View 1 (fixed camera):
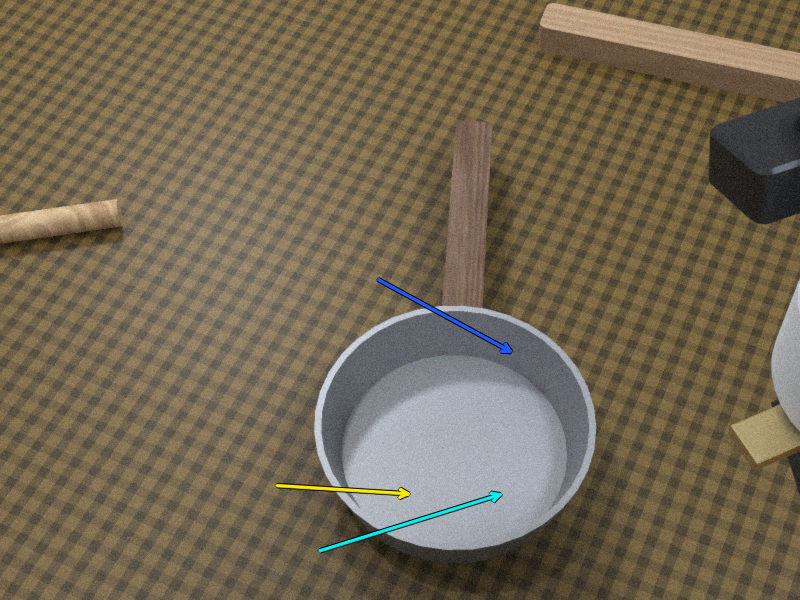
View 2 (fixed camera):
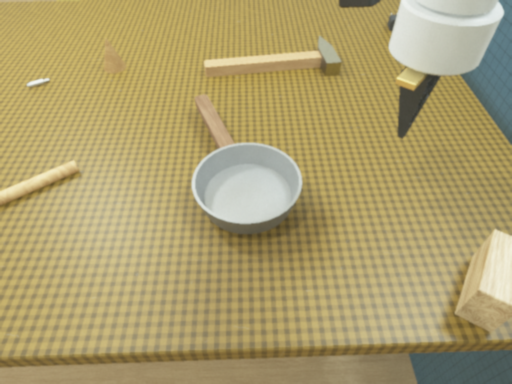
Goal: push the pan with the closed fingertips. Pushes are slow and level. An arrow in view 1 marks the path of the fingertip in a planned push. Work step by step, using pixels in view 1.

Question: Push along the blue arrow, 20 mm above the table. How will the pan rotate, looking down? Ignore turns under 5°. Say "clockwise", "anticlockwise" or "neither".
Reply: Center of mass: [455, 420]
Path: [378, 279] to [510, 351]
Looking along the push, its line passes 48 mm left of the center of mass.
Pushing on the left turns it clockwise.
Answer: clockwise
